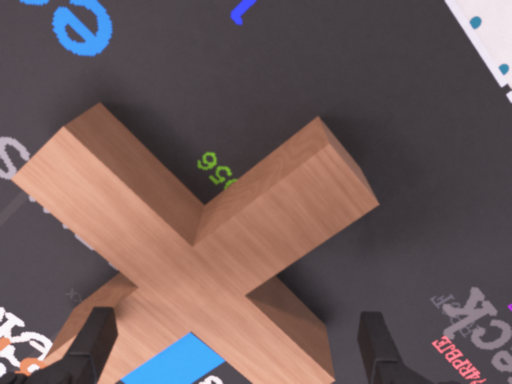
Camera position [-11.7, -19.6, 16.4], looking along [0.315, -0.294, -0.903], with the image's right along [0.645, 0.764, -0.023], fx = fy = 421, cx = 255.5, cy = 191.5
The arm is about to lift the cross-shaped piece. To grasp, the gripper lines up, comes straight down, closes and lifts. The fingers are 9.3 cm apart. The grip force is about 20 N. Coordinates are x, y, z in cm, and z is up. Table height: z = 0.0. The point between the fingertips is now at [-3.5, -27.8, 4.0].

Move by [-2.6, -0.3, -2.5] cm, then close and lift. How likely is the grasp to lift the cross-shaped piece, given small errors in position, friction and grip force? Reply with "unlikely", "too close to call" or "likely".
likely

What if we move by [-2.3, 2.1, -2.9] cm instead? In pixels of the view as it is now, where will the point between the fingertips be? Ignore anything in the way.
[242, 215]

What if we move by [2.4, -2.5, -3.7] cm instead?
[235, 323]
